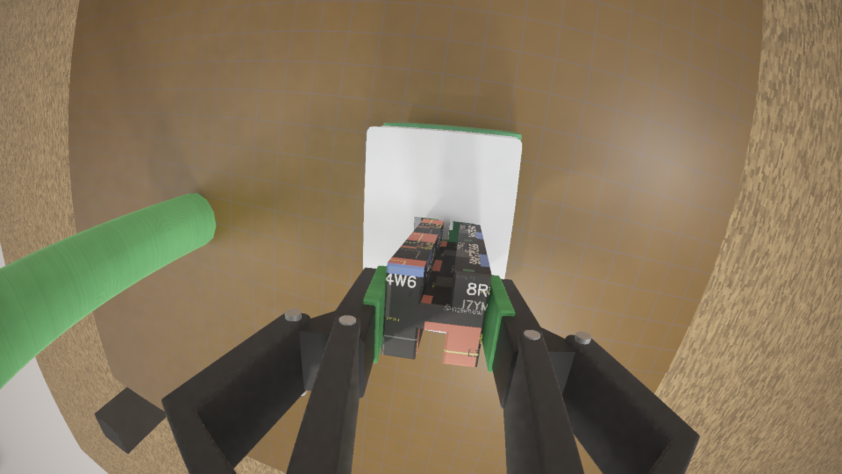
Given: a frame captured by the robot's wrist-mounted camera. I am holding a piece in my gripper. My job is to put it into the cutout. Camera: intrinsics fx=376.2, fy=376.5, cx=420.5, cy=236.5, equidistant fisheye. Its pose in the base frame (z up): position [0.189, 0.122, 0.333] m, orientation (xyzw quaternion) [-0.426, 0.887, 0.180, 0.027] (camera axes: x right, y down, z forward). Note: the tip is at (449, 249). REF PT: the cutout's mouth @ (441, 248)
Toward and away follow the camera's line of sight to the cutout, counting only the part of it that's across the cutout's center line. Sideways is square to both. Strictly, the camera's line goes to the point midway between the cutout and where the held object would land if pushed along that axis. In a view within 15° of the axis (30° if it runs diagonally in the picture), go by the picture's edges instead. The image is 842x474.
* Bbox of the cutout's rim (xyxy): [411, 217, 474, 278]
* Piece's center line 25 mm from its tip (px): (446, 258)
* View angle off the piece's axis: 13°
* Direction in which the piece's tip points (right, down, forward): [0.12, -0.18, 0.98]
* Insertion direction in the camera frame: [0.20, -0.30, 0.93]
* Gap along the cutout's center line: 4.3 mm
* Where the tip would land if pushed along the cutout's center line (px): (449, 247)
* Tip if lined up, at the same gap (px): (440, 250)

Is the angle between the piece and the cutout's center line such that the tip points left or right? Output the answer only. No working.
Left

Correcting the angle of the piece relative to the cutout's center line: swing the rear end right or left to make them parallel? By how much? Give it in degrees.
2° left

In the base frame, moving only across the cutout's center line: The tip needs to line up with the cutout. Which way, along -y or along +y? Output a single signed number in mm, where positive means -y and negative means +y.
-4.9

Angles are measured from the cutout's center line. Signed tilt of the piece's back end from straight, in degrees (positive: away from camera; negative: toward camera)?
-8°

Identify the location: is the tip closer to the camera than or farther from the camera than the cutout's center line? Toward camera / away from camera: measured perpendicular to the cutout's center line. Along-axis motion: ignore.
Closer

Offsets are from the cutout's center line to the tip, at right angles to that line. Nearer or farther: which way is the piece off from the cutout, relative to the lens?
Nearer

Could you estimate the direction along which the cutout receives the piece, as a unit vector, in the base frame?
[0.00, 0.00, -1.00]

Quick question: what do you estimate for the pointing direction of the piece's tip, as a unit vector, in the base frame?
[-0.04, 0.14, -0.99]
